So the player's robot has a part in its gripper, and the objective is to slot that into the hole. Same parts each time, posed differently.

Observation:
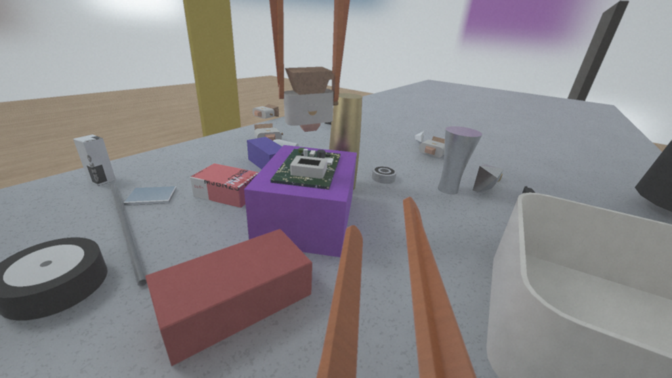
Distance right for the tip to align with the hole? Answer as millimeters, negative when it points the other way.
0.5
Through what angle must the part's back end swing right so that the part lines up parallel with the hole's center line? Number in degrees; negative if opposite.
2
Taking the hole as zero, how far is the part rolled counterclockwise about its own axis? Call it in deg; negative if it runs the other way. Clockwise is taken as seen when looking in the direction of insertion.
32
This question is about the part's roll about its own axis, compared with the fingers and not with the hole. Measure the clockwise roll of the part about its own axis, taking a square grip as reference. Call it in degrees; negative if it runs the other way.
-12
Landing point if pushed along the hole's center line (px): [308, 159]
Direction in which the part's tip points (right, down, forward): [-0.03, 0.86, 0.51]
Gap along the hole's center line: 23.8 mm

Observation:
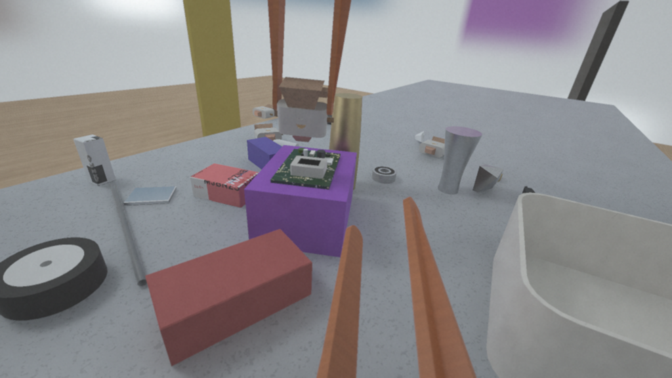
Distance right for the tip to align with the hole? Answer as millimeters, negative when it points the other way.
5.3
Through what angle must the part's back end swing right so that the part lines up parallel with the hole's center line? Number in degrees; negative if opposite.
1
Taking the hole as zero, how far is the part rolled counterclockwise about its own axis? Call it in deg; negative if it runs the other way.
4
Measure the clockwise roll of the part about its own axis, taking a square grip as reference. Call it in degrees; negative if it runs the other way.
-3
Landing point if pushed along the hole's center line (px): [302, 159]
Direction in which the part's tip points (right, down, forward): [-0.07, 0.78, 0.63]
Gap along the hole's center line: 16.2 mm
